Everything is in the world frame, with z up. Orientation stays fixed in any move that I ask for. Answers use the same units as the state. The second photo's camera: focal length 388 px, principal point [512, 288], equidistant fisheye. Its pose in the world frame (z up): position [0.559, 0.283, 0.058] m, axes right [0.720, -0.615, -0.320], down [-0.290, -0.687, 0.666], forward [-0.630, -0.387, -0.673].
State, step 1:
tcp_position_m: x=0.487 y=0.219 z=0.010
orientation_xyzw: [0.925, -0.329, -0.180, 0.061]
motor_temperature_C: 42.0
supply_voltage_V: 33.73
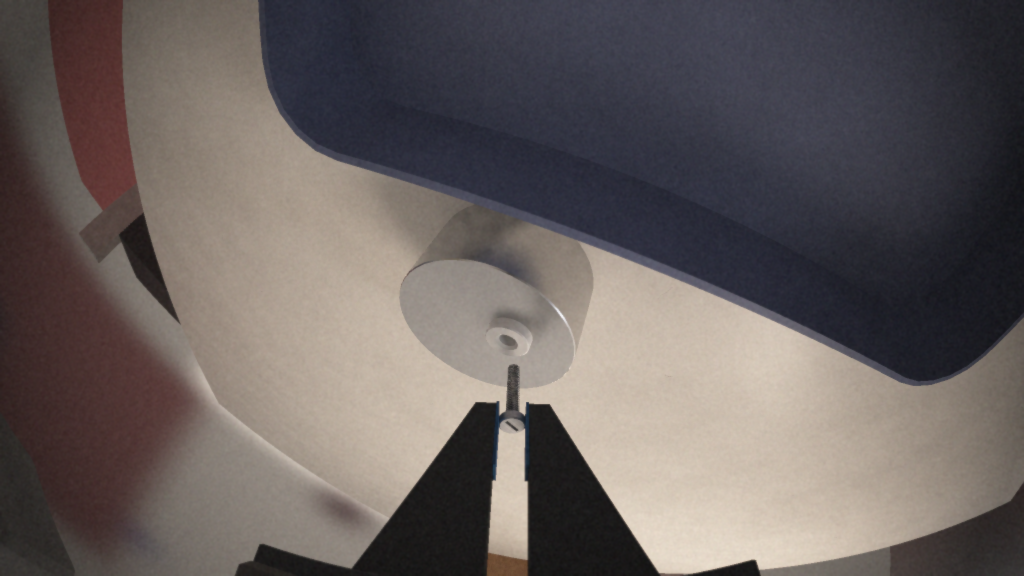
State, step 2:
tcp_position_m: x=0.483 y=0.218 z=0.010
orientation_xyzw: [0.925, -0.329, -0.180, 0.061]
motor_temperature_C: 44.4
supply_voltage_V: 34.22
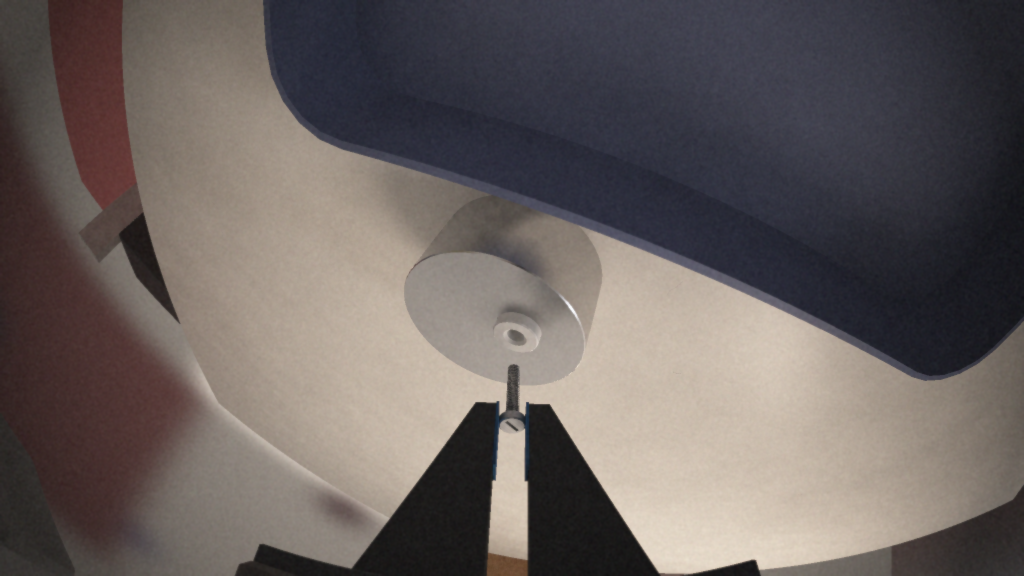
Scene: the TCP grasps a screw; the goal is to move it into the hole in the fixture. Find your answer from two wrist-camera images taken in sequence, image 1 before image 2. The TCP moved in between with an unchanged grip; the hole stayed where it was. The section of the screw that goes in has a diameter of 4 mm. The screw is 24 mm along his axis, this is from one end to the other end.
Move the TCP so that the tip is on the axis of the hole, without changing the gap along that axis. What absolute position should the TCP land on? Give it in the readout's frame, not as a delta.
x=0.491 y=0.228 z=0.010
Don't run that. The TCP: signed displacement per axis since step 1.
x=-0.004 y=-0.001 z=0.000
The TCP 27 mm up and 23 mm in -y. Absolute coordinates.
x=0.483 y=0.195 z=0.037
